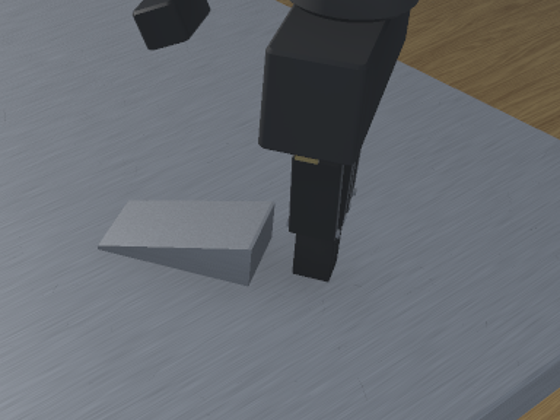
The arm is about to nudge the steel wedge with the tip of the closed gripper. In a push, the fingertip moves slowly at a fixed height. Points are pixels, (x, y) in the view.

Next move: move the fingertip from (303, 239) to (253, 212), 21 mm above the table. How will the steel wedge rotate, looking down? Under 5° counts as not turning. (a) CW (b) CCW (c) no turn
b
